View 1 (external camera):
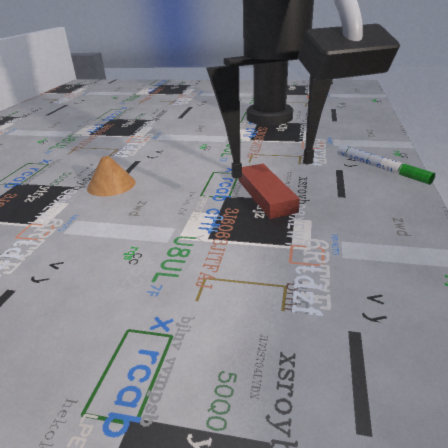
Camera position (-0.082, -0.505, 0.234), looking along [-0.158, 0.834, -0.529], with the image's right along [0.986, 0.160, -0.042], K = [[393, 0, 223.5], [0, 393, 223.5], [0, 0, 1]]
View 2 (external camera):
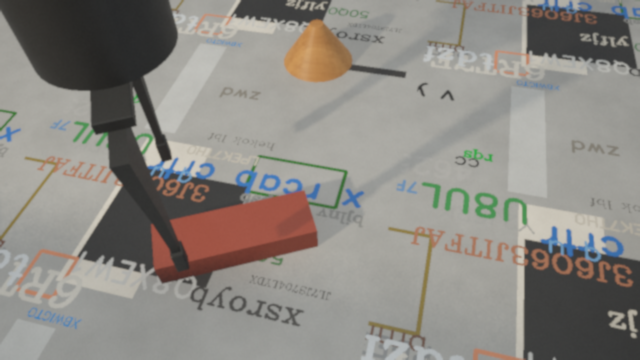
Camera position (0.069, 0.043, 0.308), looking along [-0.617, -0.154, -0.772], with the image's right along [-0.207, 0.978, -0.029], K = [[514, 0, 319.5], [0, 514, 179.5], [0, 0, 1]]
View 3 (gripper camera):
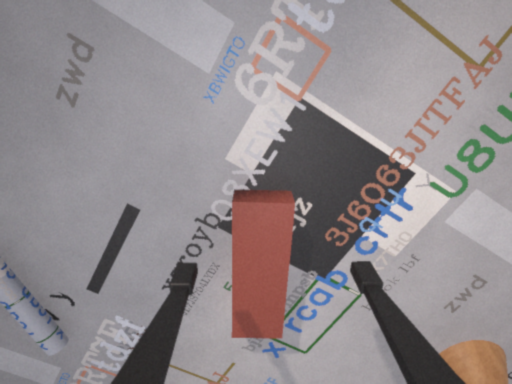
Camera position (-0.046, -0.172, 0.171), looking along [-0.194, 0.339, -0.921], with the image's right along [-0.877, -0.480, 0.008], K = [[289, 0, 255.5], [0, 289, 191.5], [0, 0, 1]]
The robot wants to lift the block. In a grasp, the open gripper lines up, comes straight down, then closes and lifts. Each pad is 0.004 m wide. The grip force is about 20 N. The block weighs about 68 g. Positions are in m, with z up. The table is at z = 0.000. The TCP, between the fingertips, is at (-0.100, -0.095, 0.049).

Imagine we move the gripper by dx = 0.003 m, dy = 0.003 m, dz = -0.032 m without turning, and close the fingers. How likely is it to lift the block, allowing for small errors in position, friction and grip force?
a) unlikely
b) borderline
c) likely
b
